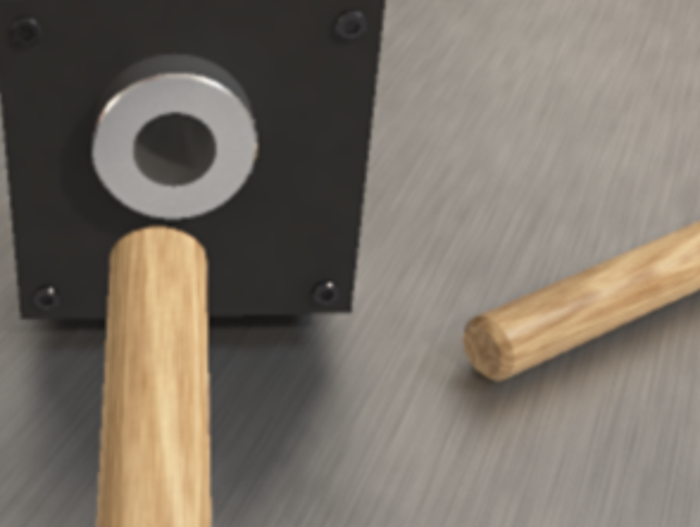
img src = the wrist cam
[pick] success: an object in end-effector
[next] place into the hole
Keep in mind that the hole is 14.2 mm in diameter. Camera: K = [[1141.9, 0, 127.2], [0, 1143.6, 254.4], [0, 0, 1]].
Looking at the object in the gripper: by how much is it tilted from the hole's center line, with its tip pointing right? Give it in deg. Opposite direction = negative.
3

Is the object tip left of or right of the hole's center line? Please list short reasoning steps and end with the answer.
Tip at (158, 251), hole at (174, 150)
Gap along the axis ≈ 40.5 mm
Pushed straight in, it lands at (152, 115)
Its miss has a component of 20.2 px left
Scale that way ≈ 5.99 px/mm
Offset = 20.2 / 5.99 = 3.4 mm
So: left

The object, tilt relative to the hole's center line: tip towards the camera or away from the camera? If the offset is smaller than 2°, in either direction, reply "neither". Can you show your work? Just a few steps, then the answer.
Tip at (158, 251)
30 mm back along its center line: (154, 441)
If it were straight, that would be at (164, 397)
The difference has a component of 48.4 px away from the camera
At about 6.46 px/mm, that's 48.4 / 6.46 = 7.5 mm
Its back end leans asin(7.5 / 30) = 14° that way, so its tip points towards the camera
So: towards

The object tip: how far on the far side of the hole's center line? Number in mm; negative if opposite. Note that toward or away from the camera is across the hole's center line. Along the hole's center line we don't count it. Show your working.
Tip at (158, 251), hole at (174, 150)
Gap along the axis ≈ 40.5 mm
Pushed straight in, it lands at (152, 115)
Its miss has a component of 35.9 px towards the camera
Scale that way ≈ 5.33 px/mm
Offset = 35.9 / 5.33 = 6.7 mm
So: -6.7

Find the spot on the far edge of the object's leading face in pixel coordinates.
(160, 274)

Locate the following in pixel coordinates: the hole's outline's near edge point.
(172, 112)

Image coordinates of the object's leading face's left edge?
(122, 252)

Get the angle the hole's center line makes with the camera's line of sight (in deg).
29

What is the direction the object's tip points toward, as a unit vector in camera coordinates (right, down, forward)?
[0.03, -0.75, 0.66]
